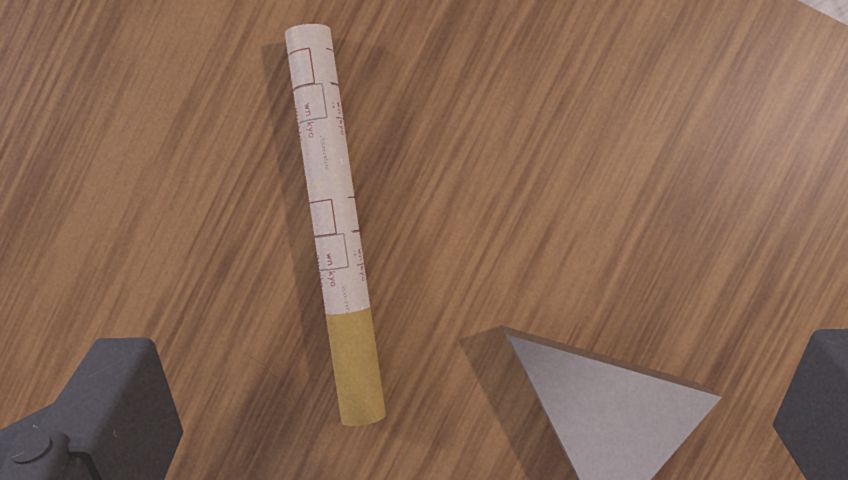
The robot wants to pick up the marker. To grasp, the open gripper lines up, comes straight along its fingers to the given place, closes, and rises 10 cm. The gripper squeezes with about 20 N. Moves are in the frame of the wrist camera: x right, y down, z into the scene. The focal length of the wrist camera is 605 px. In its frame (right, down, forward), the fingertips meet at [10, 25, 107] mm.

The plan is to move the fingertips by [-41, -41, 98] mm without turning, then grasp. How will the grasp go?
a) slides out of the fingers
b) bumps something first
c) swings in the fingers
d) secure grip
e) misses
a
